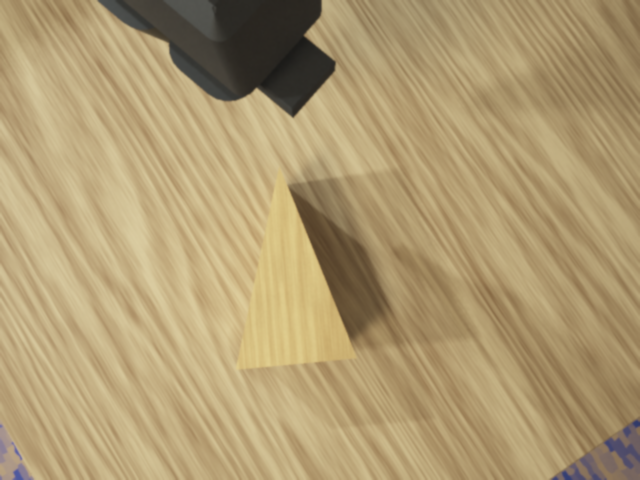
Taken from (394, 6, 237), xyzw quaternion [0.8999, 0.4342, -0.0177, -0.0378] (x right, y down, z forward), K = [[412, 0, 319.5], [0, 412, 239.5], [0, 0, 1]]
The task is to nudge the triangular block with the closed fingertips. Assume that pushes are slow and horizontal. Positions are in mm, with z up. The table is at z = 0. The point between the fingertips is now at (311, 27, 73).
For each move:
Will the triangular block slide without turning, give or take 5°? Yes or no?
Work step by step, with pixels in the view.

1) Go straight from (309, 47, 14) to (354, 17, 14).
Center of mass: (293, 294)
Path: (281, 108) to (289, 203)
Looking along the push, its line passes 2 mm left of the center of mass.
That leaves almost no lever to turn it.
Answer: Yes
